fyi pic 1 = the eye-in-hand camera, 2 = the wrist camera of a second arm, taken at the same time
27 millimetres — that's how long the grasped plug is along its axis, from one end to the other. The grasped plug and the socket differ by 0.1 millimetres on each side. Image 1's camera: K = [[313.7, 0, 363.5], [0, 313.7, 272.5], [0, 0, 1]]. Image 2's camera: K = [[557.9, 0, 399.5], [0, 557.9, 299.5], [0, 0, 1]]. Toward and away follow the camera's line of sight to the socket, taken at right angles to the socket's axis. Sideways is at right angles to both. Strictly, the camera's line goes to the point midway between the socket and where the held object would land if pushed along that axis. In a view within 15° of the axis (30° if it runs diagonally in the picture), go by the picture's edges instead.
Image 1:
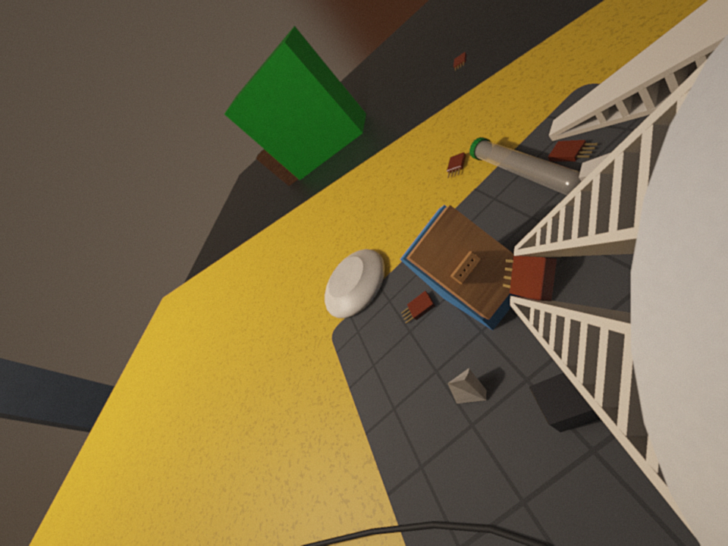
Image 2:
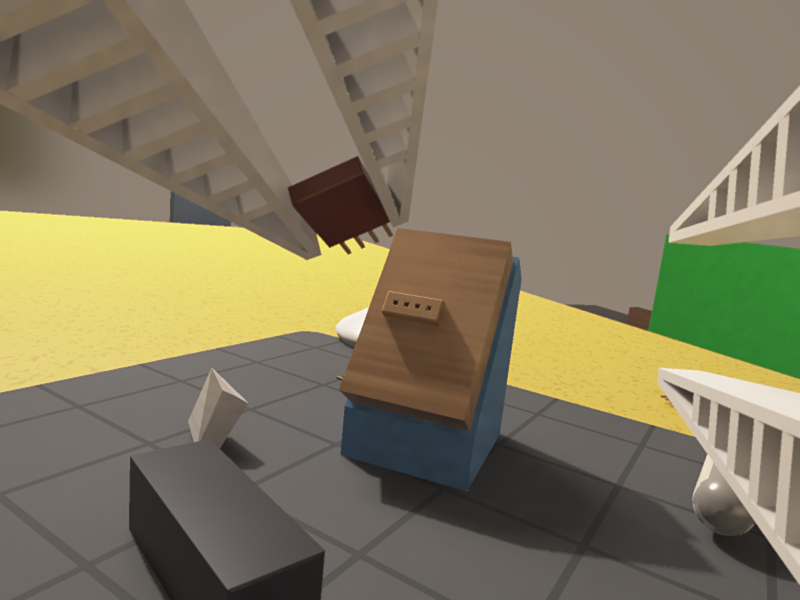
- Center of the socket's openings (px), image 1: (466, 267)
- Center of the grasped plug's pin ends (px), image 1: (505, 273)
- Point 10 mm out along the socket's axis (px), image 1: (473, 267)
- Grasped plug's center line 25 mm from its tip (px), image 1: (544, 279)
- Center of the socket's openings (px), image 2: (411, 305)
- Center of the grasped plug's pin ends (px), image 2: (370, 243)
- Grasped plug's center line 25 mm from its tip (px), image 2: (328, 185)
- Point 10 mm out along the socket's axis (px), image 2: (404, 289)
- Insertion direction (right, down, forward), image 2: [0.24, 0.46, 0.85]
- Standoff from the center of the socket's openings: 39.7 mm
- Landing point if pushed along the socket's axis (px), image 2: (408, 318)
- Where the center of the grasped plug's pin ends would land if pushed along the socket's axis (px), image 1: (473, 272)
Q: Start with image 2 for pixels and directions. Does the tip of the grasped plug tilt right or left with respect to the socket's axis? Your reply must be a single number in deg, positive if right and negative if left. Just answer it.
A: 4
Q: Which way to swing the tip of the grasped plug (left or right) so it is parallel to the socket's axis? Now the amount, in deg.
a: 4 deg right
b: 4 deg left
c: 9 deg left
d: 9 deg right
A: b
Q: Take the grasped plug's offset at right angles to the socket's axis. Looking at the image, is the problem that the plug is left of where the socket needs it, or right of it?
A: It's left of it.
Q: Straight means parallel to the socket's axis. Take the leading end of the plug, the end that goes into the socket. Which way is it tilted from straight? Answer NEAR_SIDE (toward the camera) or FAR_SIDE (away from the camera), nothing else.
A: FAR_SIDE
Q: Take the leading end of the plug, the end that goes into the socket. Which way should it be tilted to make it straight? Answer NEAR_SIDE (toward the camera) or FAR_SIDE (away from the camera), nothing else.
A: NEAR_SIDE
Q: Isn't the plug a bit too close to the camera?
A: Yes
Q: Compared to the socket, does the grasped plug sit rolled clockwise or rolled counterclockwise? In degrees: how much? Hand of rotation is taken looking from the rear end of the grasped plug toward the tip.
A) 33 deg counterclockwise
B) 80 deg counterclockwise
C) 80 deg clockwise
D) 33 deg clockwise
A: A
